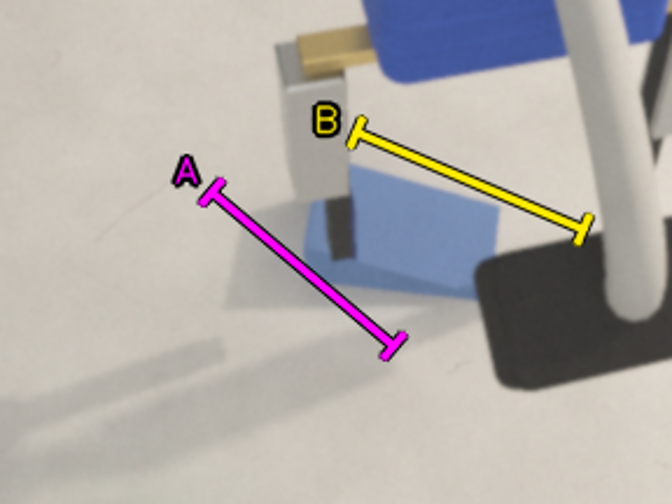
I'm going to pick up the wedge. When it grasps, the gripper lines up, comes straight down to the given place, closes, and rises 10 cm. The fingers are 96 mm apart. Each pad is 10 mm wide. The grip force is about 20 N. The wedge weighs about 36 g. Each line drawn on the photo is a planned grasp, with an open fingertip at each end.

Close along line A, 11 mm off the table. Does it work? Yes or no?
No
